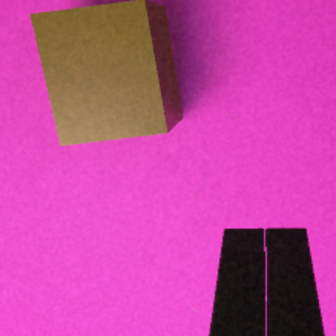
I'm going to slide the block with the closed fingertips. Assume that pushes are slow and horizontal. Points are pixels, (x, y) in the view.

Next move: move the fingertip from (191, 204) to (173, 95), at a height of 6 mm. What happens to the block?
It slides, and turns counterclockwise by about 15° (seen from above).
